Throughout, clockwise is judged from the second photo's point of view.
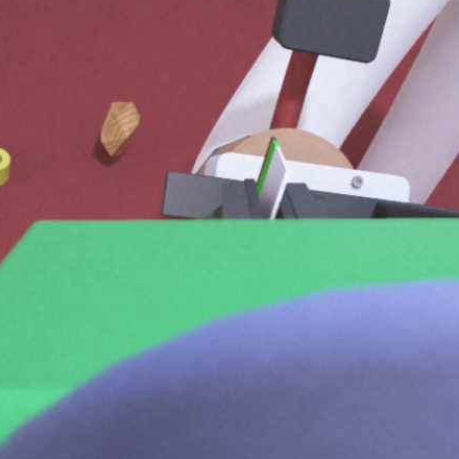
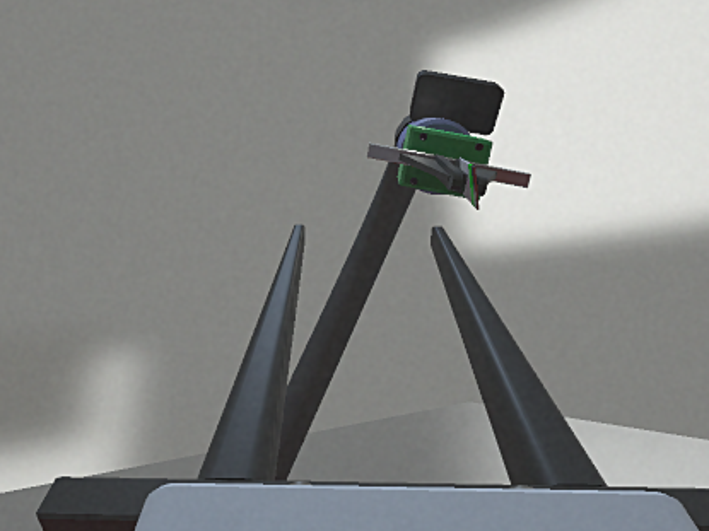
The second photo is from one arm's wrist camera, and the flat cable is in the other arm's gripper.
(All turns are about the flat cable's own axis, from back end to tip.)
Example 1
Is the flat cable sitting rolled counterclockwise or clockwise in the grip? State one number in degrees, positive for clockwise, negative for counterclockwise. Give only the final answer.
-17
